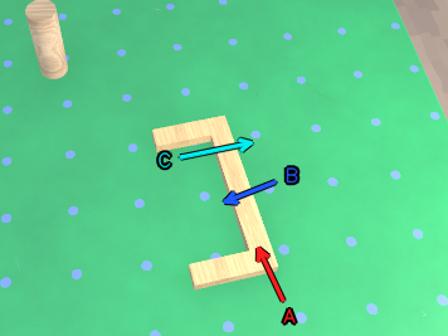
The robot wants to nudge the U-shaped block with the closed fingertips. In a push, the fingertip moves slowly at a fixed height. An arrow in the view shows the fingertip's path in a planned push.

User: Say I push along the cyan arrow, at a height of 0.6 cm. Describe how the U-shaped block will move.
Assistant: It slides, and turns clockwise by about 20° (seen from above).
